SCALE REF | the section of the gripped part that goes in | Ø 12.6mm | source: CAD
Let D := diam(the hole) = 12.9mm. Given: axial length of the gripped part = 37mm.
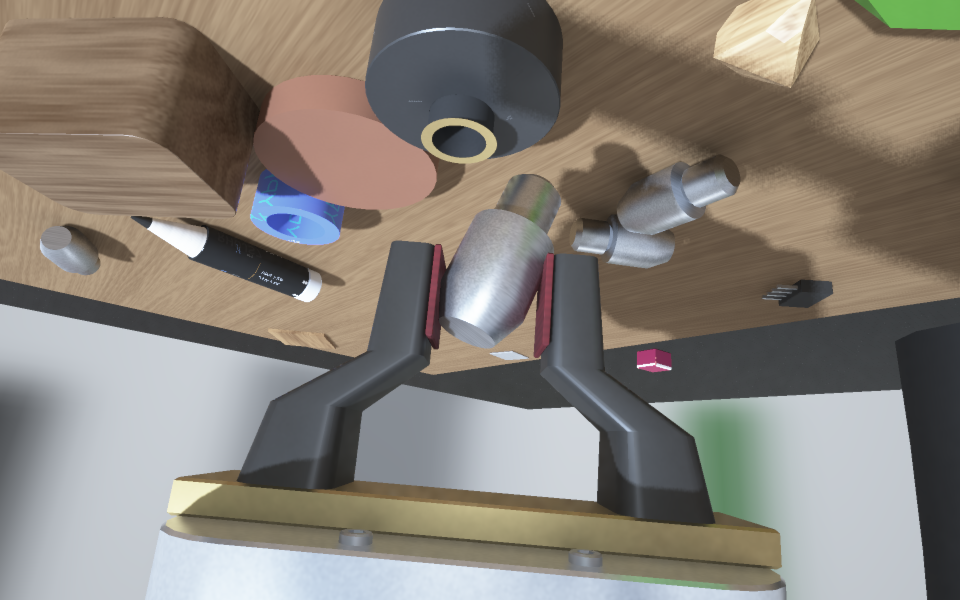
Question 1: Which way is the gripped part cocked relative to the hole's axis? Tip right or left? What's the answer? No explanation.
Right
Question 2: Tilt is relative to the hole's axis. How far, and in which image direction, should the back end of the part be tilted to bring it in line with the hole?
19° to the right
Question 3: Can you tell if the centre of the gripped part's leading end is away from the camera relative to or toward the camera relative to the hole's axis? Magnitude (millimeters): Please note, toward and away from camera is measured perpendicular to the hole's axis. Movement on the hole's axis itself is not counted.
Toward, 4 mm
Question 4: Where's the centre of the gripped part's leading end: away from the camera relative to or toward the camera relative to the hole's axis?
Toward
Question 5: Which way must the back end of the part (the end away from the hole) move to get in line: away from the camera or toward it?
Away from the camera
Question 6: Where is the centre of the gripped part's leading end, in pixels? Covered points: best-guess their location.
(537, 187)
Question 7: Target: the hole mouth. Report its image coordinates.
(459, 142)
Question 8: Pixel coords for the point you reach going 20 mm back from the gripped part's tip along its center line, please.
(501, 260)
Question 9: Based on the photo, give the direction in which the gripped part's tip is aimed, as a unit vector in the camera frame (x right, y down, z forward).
[0.41, -0.83, 0.38]
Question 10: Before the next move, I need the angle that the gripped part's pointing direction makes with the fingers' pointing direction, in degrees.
22°
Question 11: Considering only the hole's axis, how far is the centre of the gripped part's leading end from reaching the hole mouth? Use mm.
13 mm
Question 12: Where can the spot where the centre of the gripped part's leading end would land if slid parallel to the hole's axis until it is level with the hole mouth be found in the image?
(540, 137)
